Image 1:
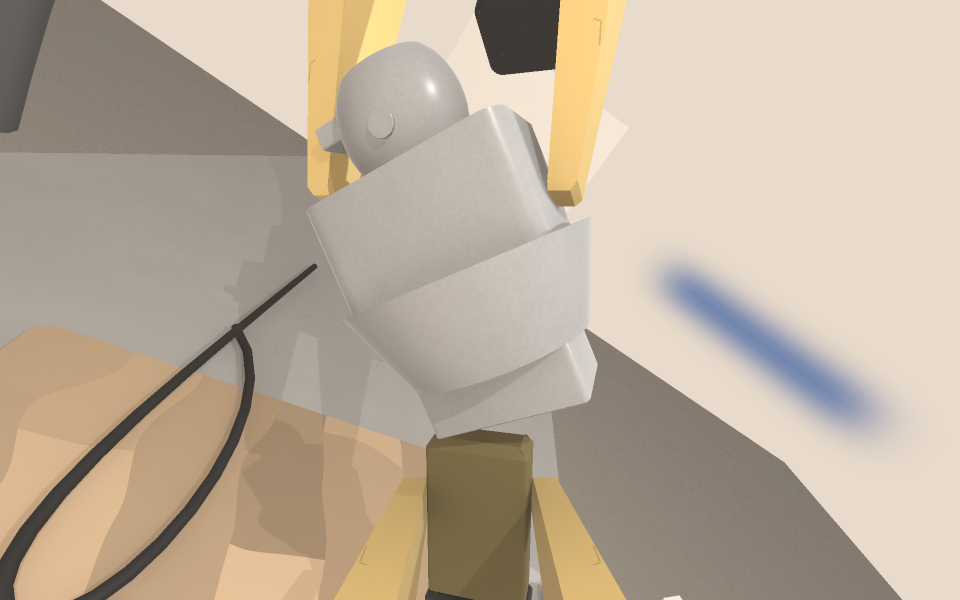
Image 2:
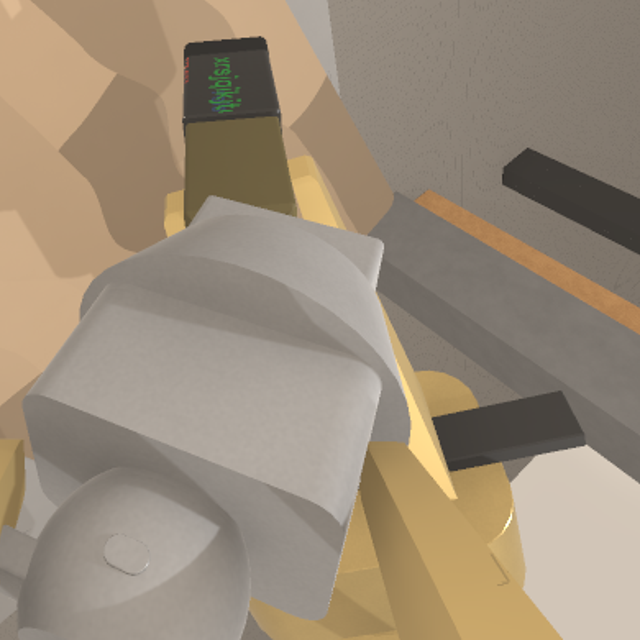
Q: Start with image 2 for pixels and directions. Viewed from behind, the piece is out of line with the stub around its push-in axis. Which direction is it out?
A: Clockwise
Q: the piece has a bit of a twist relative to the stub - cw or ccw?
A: cw
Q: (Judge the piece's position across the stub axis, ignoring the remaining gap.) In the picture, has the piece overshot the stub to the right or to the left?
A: It has overshot to the right.
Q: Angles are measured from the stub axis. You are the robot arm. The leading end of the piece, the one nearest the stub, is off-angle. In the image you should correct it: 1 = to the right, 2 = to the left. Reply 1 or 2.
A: 2
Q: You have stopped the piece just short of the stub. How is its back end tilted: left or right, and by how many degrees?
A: Left, 23°
